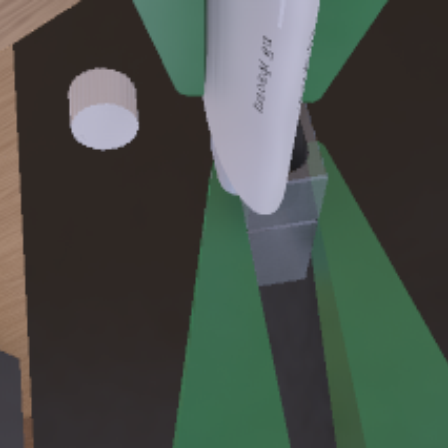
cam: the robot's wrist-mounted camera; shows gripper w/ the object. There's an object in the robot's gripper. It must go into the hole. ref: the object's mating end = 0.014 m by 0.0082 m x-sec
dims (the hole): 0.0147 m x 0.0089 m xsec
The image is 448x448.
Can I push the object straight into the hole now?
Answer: Not yet. Shift the object 6.3 mm to the right and 12.6 mm further from the camera. Then push it straight in.

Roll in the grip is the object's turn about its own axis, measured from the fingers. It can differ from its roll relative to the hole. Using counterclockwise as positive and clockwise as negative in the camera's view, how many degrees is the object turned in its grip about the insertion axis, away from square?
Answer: +15°

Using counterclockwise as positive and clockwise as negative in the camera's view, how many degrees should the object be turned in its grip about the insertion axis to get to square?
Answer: -15°
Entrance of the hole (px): (277, 138)
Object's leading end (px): (238, 162)
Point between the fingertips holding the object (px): (248, 88)
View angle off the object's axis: 40°
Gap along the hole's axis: 7.4 mm
